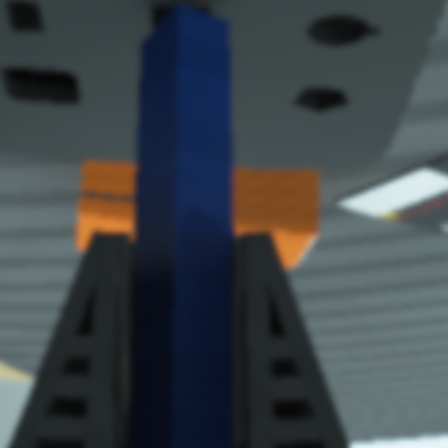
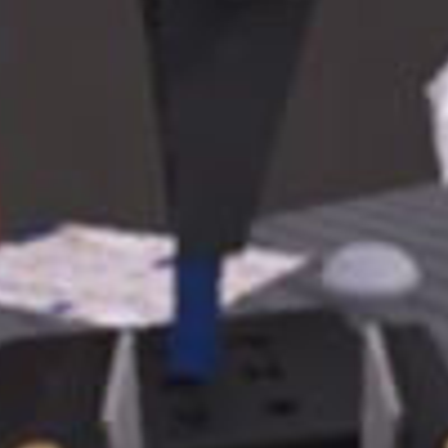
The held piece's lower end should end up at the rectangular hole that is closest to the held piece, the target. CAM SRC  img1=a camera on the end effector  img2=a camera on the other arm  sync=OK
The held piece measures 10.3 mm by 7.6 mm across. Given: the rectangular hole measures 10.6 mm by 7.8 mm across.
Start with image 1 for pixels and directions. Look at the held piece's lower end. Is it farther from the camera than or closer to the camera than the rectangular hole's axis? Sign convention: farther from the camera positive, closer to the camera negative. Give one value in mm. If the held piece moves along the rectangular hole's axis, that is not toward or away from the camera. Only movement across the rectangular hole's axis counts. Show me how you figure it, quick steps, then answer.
Image 1: tip at [184, 31], rectangular hole at [180, 25]
Image 2: tip at [193, 370], rectangular hole at [181, 381]
Let g be the gap along the axis, d the offset away from image 1's camera, and s the offset to the right in image 1
s ≈ 0.6 mm
In image 1 it looks 0.8 mm out along the axis: 0.87 g + 0.5 d = 0.8
In image 2 it looks 3.5 mm across the axis (right is positive): -1.0 d + 0.07 s = 3.5
Solving: g = 2.9 mm, d = -3.5 mm
Final answer: -3.5

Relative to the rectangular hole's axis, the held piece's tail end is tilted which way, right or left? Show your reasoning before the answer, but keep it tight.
Tip at [184, 31]
50 mm back along its center line: [180, 401]
If it were straight, that would be at [161, 409]
The difference has a component of 18.4 px right
At about 9.25 px/mm, that's 18.4 / 9.25 = 2.0 mm
Its tail end leans asin(2.0 / 50) = 2° that way, so its tip points left
Final answer: right

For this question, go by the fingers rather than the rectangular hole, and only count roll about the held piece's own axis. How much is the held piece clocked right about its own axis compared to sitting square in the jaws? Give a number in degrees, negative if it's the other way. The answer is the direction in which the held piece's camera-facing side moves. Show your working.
Across its tip, its midline runs from [159, 23] to [209, 40]
Square in the fingers, that would run from [155, 31] to [213, 32]
So it's rolled about 30° right
Final answer: +30

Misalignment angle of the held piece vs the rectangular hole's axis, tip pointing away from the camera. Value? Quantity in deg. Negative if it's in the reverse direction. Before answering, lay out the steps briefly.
If it were straight, the held piece would be seen about 60° from end-on
It's seen about 55° from end-on
Its tail end leans 60 - 55 = 5° closer to the camera, so its tip points farther from the camera
Final answer: +5

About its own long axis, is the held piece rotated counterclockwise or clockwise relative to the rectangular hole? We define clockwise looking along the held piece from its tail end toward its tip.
clockwise

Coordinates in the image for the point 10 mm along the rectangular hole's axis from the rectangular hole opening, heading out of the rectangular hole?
[176, 90]

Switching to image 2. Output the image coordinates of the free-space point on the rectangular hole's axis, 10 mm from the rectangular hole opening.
[178, 345]

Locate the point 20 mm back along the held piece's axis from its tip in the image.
[197, 297]

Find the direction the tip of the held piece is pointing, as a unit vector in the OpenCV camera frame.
[-0.03, 0.93, 0.36]

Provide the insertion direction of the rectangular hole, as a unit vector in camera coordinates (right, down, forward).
[0.06, 0.94, 0.33]

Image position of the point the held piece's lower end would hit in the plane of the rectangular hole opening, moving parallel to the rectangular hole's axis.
[194, 381]

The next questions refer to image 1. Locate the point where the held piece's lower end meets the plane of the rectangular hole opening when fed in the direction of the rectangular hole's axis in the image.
[185, 13]
